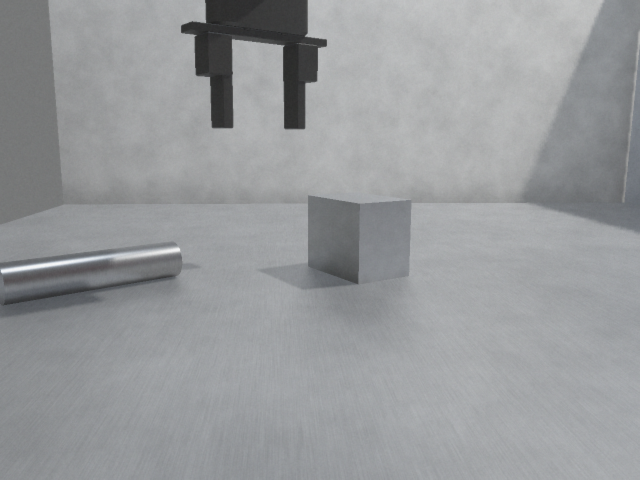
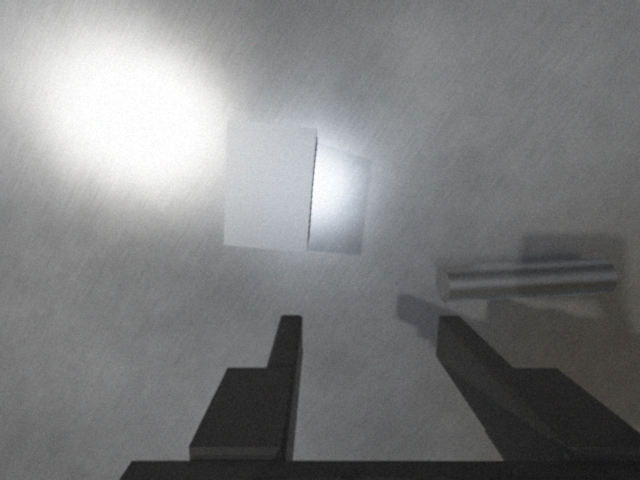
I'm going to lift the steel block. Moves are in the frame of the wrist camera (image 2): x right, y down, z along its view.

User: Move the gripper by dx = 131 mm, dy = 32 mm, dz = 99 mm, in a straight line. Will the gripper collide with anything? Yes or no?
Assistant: No

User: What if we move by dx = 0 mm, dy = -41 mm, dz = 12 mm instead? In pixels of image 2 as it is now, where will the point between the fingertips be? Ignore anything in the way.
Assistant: (365, 242)

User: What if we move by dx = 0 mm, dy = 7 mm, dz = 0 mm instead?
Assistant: (369, 351)

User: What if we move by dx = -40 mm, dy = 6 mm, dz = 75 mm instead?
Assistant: (293, 309)

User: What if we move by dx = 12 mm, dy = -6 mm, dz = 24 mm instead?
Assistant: (385, 310)

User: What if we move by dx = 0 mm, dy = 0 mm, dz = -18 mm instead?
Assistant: (377, 350)

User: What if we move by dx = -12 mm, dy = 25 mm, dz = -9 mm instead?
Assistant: (344, 404)

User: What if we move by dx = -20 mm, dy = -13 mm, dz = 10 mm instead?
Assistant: (324, 301)
